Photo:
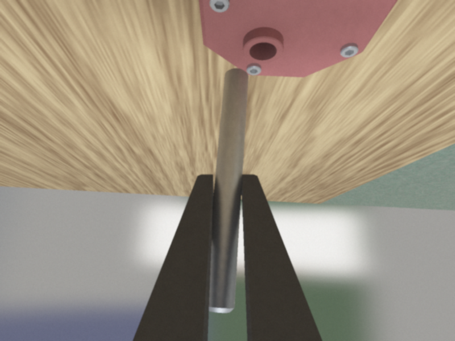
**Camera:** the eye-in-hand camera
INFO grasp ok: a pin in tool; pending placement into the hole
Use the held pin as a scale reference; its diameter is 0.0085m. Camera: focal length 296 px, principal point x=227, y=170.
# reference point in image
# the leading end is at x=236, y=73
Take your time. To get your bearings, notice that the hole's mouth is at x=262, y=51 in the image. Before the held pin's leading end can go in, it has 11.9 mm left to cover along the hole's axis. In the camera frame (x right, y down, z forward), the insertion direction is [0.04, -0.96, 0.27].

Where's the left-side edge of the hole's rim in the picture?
x=249, y=51
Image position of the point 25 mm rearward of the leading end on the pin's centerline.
x=231, y=136
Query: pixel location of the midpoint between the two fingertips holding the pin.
x=227, y=180
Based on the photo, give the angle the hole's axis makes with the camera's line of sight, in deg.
52
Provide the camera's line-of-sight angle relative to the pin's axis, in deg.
52
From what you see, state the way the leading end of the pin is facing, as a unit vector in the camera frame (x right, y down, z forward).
[0.07, -0.94, 0.34]
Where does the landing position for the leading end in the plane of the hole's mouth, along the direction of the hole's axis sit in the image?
x=237, y=45
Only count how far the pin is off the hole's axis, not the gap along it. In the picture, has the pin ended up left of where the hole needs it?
Yes
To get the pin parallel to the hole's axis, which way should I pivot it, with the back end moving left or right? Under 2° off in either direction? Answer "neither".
neither
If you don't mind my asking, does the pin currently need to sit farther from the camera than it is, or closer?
farther
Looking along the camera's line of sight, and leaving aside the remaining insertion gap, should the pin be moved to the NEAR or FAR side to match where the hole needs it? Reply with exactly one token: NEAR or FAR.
FAR
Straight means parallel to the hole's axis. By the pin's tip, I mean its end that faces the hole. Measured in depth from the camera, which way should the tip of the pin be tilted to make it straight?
Toward the camera
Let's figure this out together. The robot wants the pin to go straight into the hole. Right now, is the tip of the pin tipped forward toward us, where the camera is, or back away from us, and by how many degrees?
Back away from us, 4 degrees.
